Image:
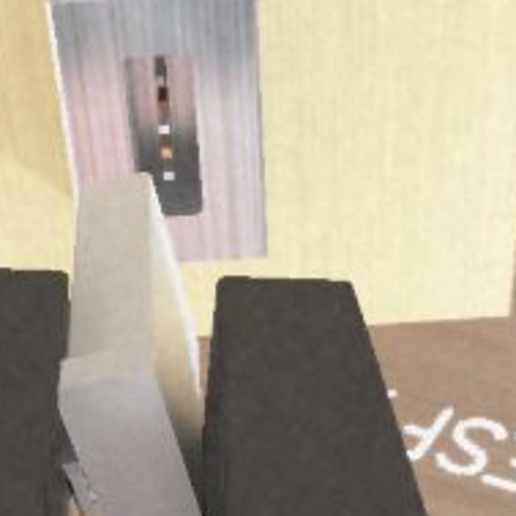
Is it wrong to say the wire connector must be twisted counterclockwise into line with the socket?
Yes
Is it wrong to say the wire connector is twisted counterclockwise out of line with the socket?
No
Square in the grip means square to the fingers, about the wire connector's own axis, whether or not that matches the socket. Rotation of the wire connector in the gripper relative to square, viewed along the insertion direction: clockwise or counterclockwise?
Counterclockwise
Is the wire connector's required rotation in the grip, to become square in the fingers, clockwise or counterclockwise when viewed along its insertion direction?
Clockwise
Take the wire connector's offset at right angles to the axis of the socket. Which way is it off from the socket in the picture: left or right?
Left
